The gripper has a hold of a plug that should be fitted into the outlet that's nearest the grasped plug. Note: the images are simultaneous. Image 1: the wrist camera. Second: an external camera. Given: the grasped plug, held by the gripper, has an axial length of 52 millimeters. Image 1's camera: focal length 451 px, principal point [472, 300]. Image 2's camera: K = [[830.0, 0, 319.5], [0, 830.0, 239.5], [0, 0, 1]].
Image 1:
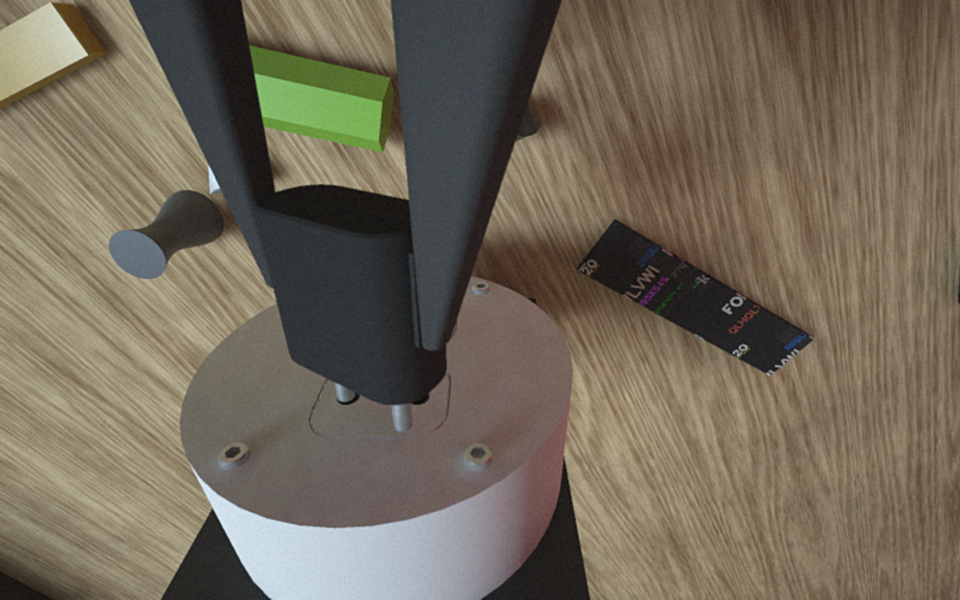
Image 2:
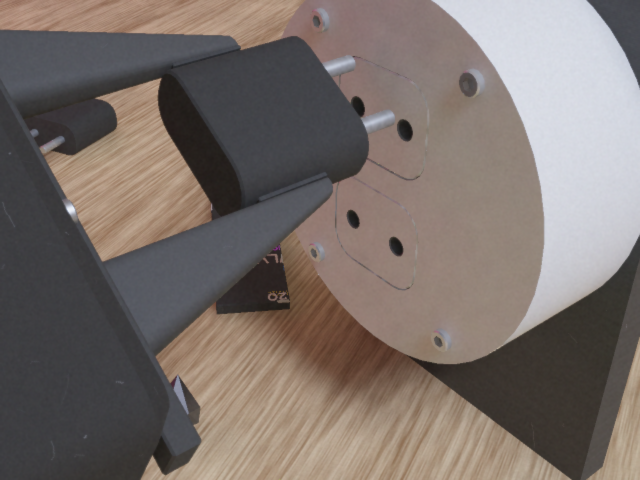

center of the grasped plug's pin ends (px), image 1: [373, 411]
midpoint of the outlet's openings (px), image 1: [383, 396]
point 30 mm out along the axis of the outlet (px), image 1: [366, 302]
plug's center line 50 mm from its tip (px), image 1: [346, 216]
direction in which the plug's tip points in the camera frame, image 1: [0.00, 0.87, 0.49]
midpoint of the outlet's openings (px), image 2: [380, 118]
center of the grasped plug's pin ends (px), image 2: [371, 89]
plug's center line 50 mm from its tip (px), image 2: [206, 144]
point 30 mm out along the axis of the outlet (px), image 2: [292, 148]
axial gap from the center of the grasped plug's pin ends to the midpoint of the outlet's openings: 4.1 mm
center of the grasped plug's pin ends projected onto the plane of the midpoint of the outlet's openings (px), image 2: [382, 85]
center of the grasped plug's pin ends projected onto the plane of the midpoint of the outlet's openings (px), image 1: [376, 422]
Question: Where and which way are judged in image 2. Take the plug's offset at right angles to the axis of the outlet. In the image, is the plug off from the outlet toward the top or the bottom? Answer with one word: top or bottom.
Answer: top
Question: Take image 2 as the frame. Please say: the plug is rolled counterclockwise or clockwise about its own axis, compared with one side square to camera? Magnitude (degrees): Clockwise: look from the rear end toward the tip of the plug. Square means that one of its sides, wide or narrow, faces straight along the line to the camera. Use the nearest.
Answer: counterclockwise, 29 degrees
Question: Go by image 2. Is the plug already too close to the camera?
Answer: Yes
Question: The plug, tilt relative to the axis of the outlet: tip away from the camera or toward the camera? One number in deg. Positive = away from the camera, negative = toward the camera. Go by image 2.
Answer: -2
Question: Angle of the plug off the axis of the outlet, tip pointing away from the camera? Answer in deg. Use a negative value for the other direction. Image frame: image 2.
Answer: -2
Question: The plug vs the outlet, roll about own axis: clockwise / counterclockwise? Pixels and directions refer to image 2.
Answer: clockwise
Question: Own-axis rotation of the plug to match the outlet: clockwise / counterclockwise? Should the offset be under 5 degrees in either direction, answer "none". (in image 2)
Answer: counterclockwise
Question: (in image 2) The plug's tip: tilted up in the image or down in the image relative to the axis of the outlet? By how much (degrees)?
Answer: up, 1 degree
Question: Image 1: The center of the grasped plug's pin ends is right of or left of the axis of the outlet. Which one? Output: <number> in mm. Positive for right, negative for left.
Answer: -3.0
